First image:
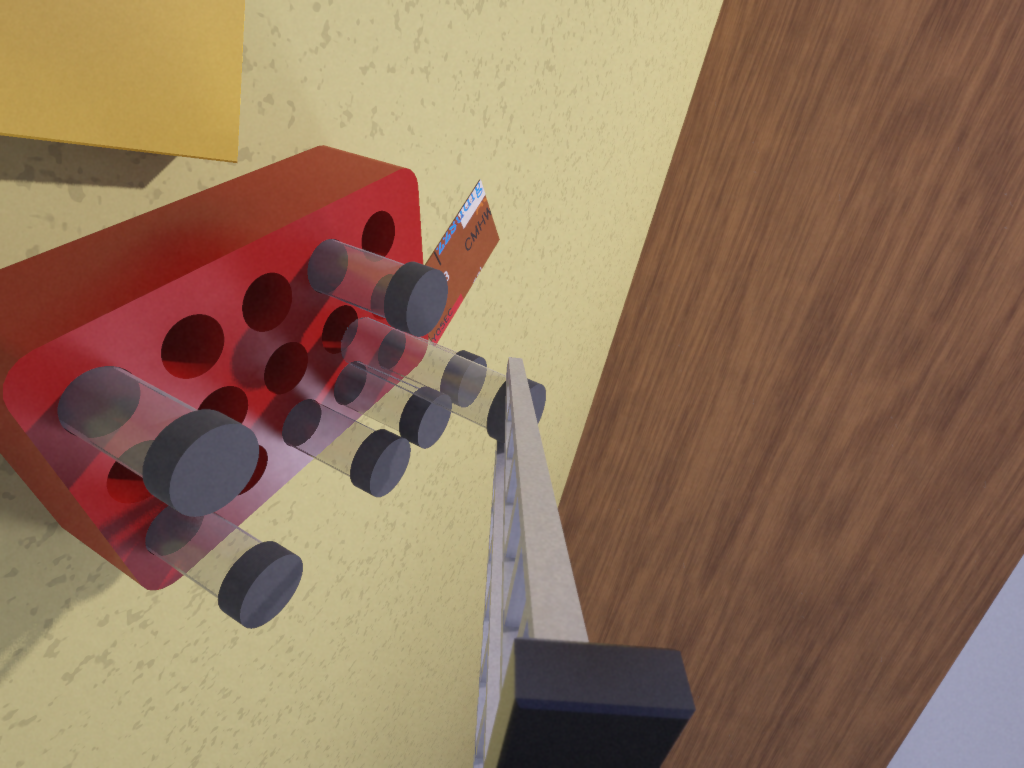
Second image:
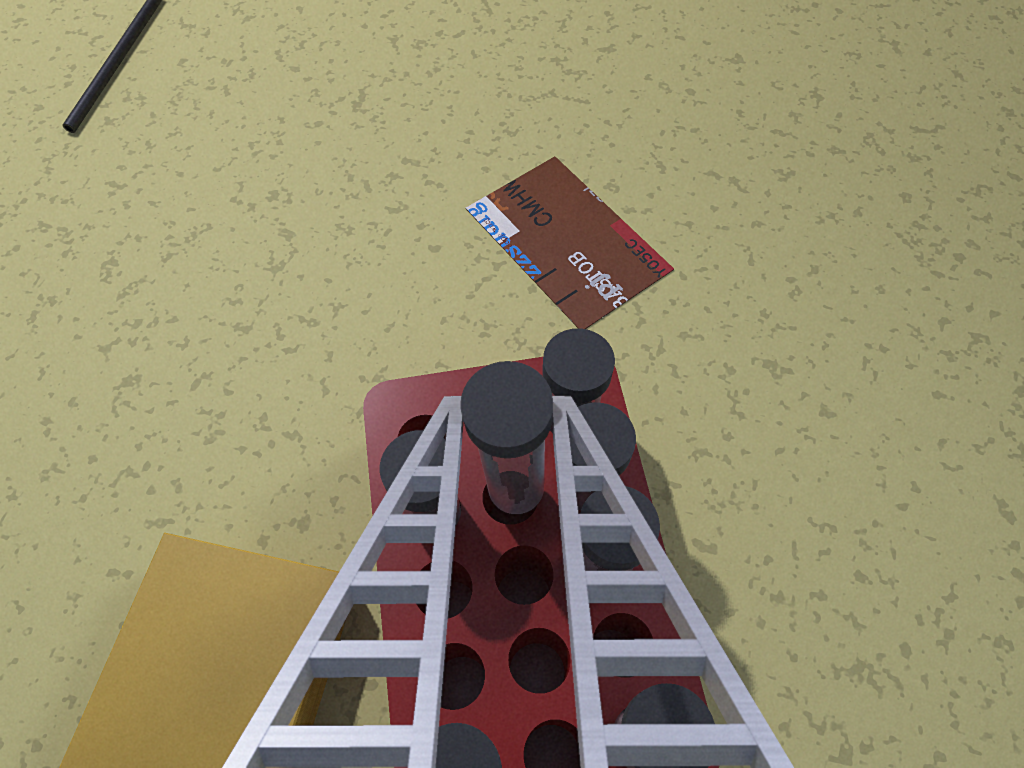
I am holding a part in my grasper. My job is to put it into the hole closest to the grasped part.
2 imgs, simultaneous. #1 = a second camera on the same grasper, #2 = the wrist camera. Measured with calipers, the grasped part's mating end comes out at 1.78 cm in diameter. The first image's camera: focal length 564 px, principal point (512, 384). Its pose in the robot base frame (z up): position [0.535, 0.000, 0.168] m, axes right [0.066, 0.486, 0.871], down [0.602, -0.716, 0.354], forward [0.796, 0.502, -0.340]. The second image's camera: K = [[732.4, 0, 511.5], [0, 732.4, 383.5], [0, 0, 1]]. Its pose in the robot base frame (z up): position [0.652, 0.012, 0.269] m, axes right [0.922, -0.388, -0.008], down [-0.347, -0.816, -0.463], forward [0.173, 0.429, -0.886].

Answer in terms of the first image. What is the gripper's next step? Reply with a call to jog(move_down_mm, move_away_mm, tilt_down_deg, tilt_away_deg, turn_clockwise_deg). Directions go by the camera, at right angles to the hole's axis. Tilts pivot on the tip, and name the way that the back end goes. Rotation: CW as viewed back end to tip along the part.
jog(-1.1, -1.9, -1, 4, 0)
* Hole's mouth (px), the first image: (340, 329)
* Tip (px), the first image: (358, 340)
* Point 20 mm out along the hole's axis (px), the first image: (385, 348)
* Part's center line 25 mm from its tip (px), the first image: (411, 364)
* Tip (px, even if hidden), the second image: (516, 487)
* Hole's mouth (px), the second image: (510, 497)
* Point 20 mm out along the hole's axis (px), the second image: (509, 475)
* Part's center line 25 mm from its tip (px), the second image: (513, 463)
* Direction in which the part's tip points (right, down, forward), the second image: [0.04, 0.40, 0.92]
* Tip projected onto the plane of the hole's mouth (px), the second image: (516, 494)
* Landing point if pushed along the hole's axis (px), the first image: (342, 333)

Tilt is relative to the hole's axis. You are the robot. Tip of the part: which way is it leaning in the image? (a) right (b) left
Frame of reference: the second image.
a

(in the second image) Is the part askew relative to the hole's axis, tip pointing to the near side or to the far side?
Far side

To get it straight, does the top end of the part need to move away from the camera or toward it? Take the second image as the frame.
Away
